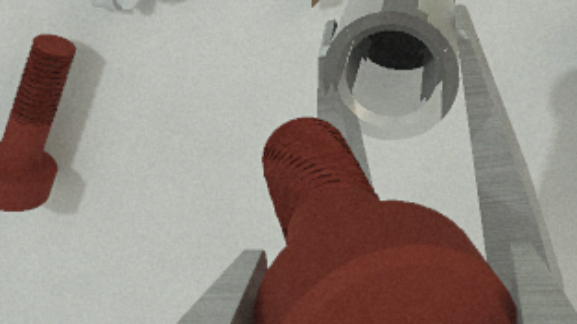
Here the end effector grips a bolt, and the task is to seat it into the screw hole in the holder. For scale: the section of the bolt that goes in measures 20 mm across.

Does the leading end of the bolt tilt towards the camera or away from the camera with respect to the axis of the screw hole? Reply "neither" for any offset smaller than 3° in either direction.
away
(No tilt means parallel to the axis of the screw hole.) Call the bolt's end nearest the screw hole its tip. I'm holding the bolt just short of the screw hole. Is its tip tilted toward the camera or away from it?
Away from the camera.
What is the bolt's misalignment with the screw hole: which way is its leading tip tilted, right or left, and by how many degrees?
Left, 17 degrees
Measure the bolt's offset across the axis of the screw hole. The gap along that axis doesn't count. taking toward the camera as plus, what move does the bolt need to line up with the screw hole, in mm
+22.7 mm
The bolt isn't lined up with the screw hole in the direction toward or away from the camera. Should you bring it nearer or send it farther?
Nearer
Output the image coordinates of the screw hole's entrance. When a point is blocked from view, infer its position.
(390, 77)
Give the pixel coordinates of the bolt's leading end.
(304, 155)
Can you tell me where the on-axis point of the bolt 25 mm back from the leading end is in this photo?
(324, 200)
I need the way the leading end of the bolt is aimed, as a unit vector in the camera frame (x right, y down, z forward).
[-0.30, -0.23, 0.92]
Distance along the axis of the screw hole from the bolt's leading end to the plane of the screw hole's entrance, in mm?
3.9 mm
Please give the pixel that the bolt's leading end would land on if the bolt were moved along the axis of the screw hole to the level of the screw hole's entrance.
(306, 148)
